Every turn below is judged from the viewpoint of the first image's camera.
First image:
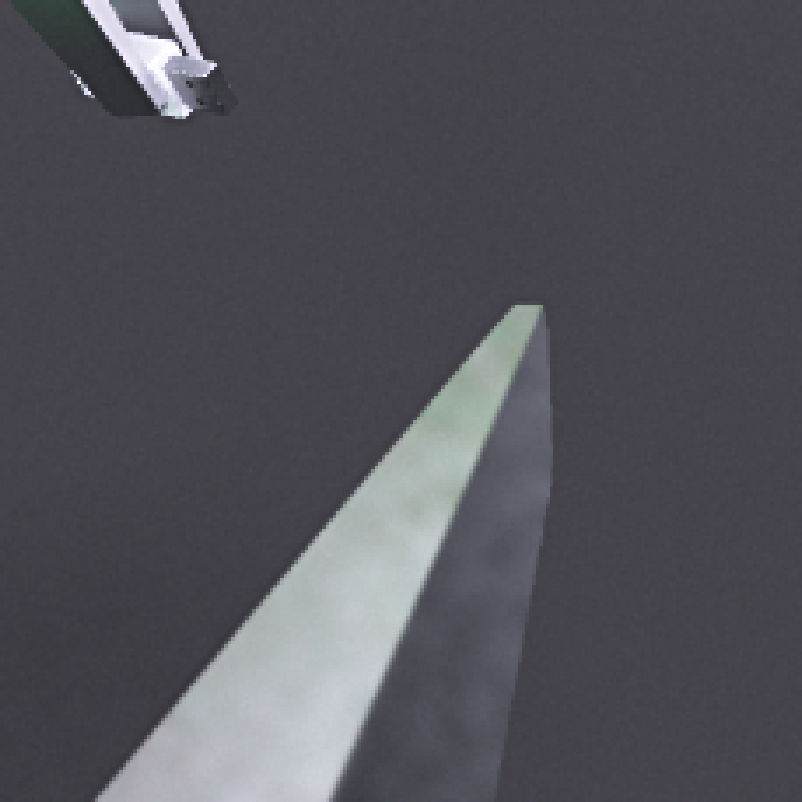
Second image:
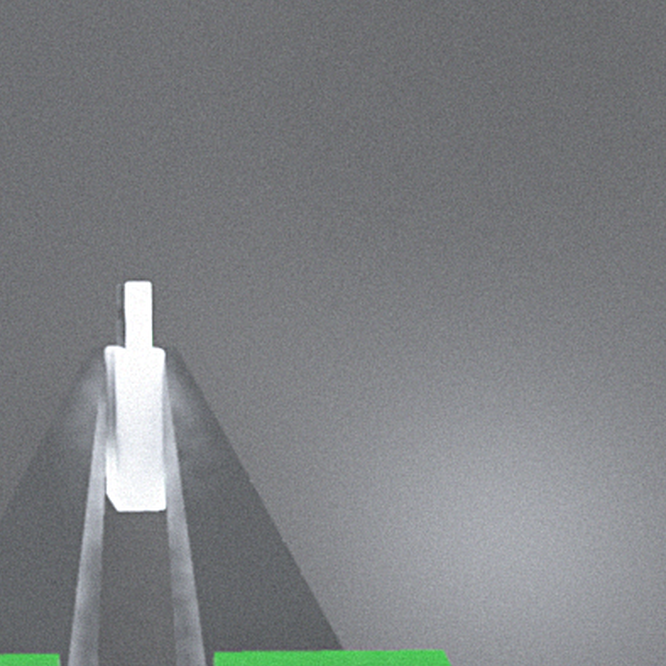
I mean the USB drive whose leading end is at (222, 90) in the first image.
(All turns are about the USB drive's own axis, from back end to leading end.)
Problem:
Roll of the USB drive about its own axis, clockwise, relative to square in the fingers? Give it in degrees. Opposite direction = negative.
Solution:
-9
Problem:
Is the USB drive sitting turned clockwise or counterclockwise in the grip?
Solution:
Counterclockwise
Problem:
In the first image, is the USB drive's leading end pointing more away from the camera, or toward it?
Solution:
Toward
